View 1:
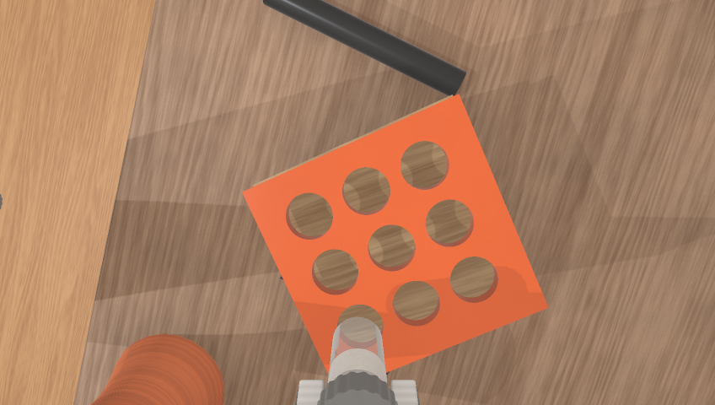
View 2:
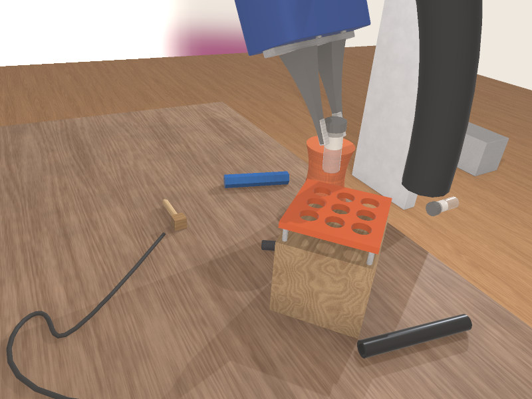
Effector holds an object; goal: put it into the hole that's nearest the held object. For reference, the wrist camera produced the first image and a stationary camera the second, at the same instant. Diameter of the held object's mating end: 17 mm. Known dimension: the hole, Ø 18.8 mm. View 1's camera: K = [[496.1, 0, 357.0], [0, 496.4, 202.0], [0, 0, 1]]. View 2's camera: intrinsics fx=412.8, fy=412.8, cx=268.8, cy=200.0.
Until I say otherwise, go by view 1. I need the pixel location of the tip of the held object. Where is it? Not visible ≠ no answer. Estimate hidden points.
(357, 339)
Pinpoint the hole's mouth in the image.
(360, 326)
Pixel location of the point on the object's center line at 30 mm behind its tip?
(357, 383)
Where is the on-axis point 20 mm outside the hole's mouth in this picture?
(357, 347)
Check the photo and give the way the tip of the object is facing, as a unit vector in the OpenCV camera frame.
[0.00, -0.16, 0.99]
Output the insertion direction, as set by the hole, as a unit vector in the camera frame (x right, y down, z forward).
[0.05, -0.13, 0.99]
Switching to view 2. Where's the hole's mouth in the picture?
(322, 191)
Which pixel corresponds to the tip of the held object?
(330, 169)
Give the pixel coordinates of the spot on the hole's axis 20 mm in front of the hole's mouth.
(324, 174)
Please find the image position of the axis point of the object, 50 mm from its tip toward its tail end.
(335, 121)
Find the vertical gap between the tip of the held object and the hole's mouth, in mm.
28 mm
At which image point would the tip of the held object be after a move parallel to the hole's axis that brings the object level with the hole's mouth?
(327, 194)
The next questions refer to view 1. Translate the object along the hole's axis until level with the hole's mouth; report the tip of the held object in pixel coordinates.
(360, 311)
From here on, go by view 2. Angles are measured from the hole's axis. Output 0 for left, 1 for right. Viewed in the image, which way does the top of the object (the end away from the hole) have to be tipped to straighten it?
1
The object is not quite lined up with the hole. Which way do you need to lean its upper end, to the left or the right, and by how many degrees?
To the right, 3°
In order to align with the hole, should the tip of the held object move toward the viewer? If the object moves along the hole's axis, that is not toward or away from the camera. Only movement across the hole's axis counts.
No
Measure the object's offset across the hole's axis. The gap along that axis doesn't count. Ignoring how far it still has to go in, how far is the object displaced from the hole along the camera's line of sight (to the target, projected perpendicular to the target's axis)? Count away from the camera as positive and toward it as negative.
-4 mm
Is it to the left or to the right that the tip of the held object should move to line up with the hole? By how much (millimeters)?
Left, 5 mm
